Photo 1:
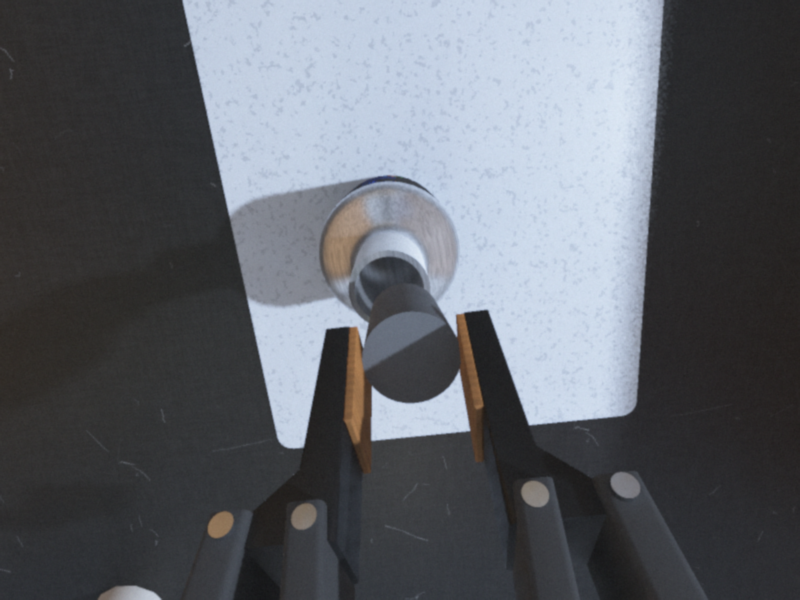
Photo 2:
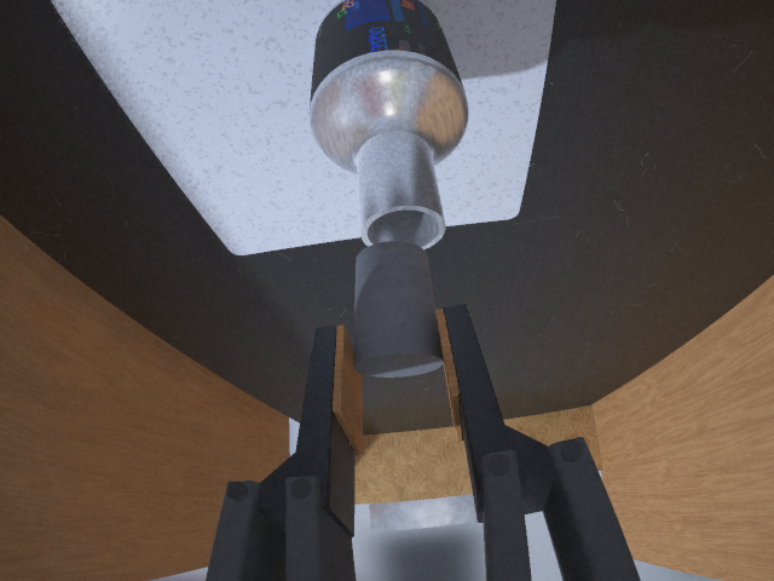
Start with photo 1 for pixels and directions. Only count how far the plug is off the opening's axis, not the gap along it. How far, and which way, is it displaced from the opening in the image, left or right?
5.0 mm right
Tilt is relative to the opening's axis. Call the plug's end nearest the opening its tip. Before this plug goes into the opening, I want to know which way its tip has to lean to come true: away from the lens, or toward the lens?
Toward the lens
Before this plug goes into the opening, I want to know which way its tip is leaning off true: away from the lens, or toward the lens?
Away from the lens
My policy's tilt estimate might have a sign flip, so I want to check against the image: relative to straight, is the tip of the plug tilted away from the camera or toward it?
The tip is tilted away from the camera.
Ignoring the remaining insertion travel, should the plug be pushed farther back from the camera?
No.
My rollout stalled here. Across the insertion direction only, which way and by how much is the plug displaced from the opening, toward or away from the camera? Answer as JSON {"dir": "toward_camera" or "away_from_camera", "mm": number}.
{"dir": "away_from_camera", "mm": 5.1}
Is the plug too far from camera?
Yes
